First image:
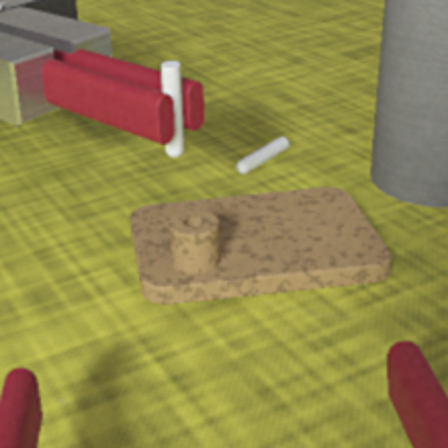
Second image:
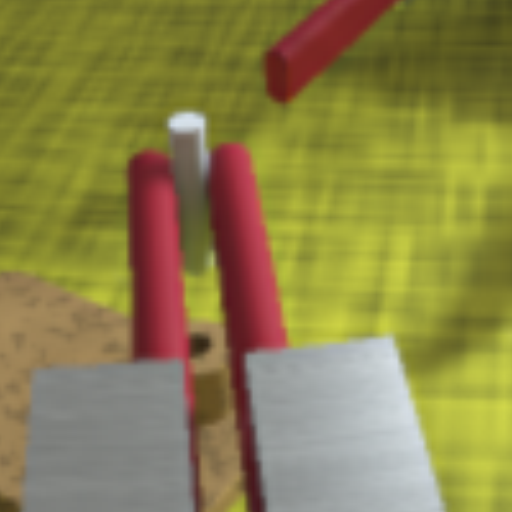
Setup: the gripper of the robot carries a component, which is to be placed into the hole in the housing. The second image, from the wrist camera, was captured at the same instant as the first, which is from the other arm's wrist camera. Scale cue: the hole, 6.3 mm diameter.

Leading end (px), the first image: (175, 156)
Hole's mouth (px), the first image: (193, 222)
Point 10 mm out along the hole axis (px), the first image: (192, 191)
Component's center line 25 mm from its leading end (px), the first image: (171, 75)
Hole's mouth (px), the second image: (193, 345)
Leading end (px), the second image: (196, 271)
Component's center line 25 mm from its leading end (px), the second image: (187, 140)
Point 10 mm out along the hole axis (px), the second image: (190, 301)
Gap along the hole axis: 0.0202 m
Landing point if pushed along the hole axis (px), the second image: (201, 363)
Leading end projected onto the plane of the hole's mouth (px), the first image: (178, 218)

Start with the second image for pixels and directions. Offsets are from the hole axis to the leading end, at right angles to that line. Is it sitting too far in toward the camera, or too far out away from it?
Too far in toward the camera

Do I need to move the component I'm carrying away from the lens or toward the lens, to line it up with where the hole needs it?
I need to move it away from the lens.

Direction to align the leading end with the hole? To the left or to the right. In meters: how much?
Left, 0.0012 m
